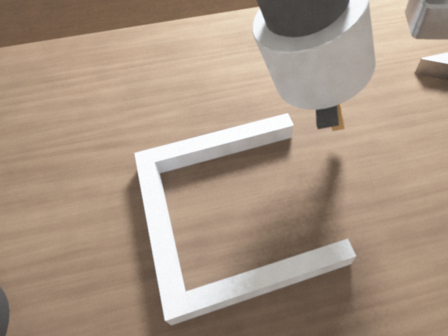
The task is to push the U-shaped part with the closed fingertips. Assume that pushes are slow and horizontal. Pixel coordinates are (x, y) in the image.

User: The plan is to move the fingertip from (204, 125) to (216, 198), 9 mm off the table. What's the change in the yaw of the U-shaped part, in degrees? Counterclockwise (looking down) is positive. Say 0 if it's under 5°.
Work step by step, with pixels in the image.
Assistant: In the image, it goes mostly down.
The center of mass is at (215, 212).
The push's line passes through the center of mass.
Pushing down, through the center of mass, slides it with almost no turn.
Answer: 0
